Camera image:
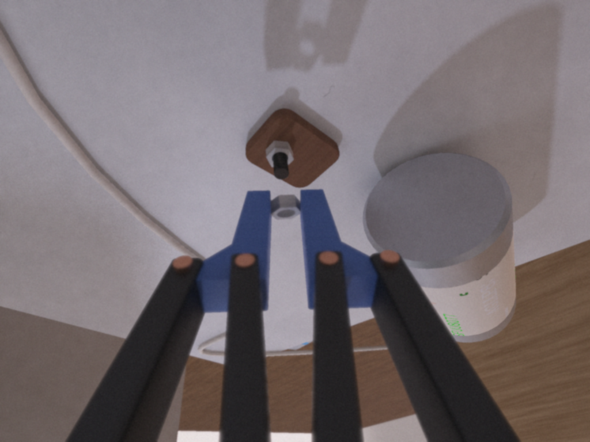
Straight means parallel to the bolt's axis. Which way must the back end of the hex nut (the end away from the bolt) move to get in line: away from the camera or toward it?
Toward it
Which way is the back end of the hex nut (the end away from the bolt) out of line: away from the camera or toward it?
Away from the camera
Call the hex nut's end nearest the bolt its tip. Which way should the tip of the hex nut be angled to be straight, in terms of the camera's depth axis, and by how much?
Away from the camera, 17°
